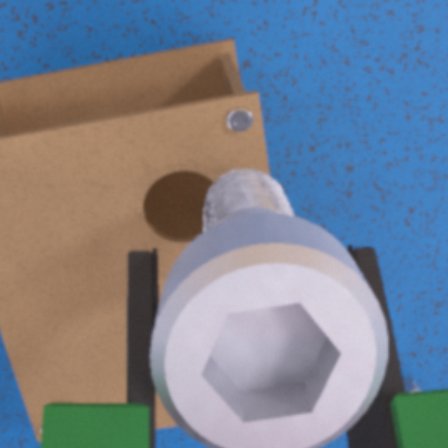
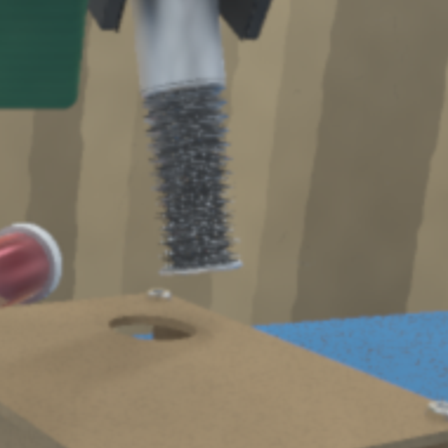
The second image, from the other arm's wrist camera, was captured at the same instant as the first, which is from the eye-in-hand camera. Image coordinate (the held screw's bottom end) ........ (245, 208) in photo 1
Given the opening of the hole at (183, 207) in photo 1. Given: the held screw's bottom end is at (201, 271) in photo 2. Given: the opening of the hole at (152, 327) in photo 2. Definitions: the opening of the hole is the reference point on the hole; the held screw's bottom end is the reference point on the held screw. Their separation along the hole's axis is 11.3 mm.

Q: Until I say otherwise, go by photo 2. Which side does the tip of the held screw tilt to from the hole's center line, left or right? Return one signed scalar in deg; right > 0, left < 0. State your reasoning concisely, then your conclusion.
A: Tip at (201, 271)
50 mm back along its center line: (179, 54)
If it were straight, that would be at (224, 49)
The difference has a component of 44.6 px left
At about 4.5 px/mm, that's 44.6 / 4.5 = 9.9 mm
Its back end leans asin(9.9 / 50) = 11° that way, so its tip points right
Answer: 11
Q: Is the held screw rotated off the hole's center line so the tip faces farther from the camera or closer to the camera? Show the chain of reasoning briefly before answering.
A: If it were straight, the held screw would be seen about 77° from end-on
It's seen about 87° from end-on
Its back end leans 87 - 77 = 10° farther from the camera, so its tip points closer to the camera
Answer: closer
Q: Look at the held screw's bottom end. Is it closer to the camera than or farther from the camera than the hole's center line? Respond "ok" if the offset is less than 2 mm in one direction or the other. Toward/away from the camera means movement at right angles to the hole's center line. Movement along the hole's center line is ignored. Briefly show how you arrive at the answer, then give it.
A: Photo 2: tip at (201, 271), hole at (152, 327)
Photo 1: tip at (245, 208), hole at (183, 207)
Let g be the gap along the axis, d the offset away from photo 2's camera, and s the offset to the right in photo 2
s ≈ 9.9 mm
In photo 2 it looks 13.9 mm out along the axis: 0.96 g + 0.27 d - 0.01 s = 13.9
In photo 1 it looks 2.0 mm out along the axis: 0.46 g - 0.73 d + 0.51 s = 2.0
Solving: g = 11.4 mm, d = 11.4 mm
Answer: farther
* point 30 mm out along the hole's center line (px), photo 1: (190, 269)
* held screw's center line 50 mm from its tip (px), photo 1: (256, 271)
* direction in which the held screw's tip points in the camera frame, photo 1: [0.15, -0.11, 0.98]
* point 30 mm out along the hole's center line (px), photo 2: (164, 196)
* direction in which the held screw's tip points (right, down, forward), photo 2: [0.12, 0.98, 0.13]
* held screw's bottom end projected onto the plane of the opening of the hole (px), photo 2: (196, 318)
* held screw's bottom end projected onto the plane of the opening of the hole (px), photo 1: (239, 187)
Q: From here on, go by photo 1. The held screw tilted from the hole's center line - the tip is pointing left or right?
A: right
